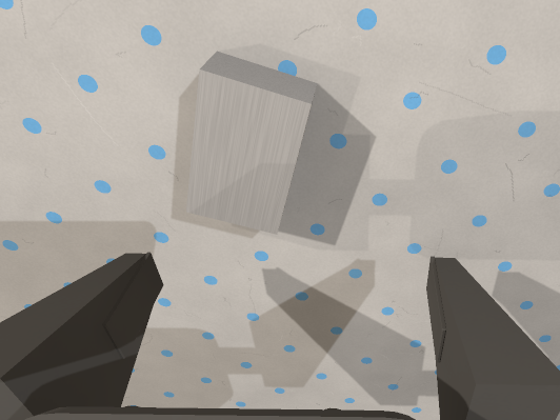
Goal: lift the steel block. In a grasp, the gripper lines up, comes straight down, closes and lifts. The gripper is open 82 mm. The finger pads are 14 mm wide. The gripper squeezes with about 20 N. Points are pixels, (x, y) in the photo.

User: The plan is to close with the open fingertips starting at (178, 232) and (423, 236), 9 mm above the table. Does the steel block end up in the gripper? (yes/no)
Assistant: no
